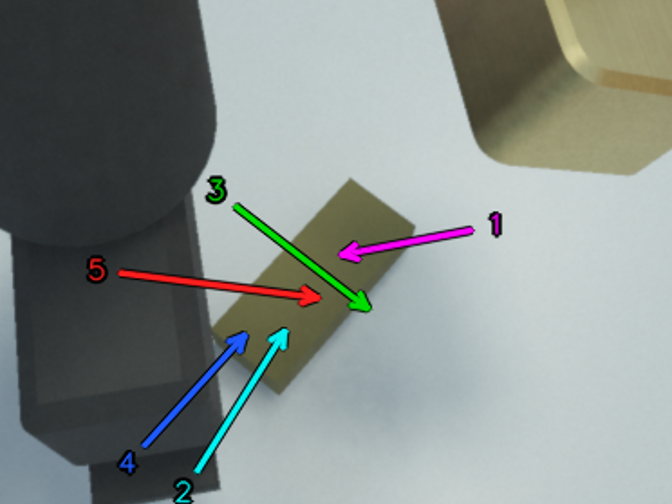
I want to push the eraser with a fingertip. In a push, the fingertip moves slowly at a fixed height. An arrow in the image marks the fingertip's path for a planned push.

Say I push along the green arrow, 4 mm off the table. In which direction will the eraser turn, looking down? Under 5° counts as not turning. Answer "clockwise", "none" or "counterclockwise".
clockwise
